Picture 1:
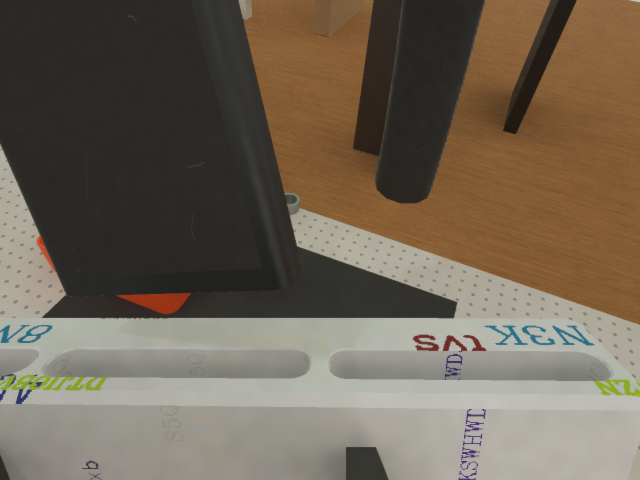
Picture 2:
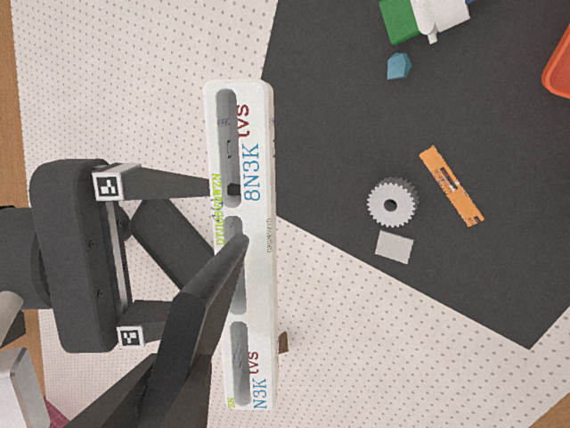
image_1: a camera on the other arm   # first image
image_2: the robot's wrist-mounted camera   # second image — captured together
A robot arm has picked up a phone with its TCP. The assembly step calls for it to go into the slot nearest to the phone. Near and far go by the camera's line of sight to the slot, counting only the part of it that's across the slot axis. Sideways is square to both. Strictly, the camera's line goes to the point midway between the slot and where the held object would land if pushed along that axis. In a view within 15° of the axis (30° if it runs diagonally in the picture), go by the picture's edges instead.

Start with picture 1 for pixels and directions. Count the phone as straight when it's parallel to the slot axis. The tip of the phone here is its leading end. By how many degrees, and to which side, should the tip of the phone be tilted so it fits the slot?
9° to the left
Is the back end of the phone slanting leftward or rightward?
It slants leftward.
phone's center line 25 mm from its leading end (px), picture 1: (138, 181)
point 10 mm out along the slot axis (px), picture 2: (232, 274)
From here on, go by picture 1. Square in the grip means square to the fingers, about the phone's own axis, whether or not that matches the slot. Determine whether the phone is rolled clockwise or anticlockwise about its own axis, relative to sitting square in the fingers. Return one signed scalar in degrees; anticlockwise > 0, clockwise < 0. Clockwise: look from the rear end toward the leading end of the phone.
-17
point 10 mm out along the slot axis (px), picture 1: (172, 328)
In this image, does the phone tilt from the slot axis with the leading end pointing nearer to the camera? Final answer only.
yes
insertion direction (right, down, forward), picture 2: [0.06, -0.28, 0.96]
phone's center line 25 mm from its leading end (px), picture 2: (217, 303)
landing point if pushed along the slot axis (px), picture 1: (186, 363)
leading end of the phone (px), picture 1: (173, 284)
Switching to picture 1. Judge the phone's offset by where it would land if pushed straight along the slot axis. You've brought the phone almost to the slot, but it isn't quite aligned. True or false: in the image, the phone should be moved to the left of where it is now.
True
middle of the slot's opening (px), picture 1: (178, 361)
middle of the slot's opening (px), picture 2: (235, 267)
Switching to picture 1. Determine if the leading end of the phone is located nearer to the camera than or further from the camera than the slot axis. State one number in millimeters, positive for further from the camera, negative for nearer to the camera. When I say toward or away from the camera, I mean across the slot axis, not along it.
-2
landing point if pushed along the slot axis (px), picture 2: (233, 271)
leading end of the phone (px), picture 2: (226, 288)
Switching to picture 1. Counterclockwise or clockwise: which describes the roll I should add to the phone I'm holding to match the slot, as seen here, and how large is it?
Counterclockwise, 17°.
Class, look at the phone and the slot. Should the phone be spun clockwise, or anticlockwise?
anticlockwise
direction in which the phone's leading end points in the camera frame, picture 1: [0.20, 0.93, 0.31]
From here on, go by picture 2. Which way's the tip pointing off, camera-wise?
Away from the camera.
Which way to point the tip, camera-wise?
Toward the camera.
